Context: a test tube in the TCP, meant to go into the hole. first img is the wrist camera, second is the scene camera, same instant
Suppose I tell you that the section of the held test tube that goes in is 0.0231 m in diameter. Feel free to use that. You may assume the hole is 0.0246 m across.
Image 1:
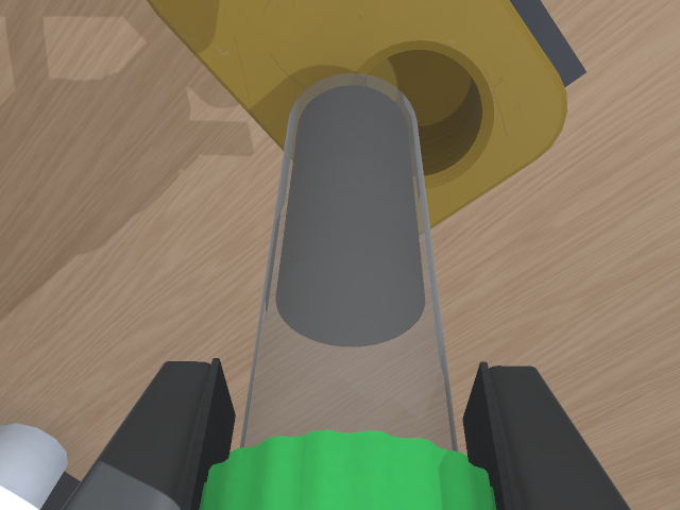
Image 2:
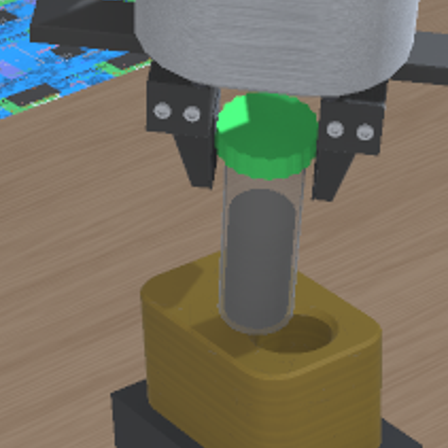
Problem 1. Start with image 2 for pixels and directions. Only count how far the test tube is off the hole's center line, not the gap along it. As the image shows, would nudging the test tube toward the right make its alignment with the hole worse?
No
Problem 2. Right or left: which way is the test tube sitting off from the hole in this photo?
left
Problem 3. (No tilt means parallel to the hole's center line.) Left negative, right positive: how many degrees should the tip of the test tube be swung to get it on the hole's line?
4°
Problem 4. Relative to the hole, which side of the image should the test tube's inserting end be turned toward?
Right
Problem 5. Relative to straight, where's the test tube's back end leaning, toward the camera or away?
It's leaning toward the camera.
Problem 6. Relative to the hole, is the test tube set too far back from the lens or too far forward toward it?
Too far back from the lens, 1.2 mm.
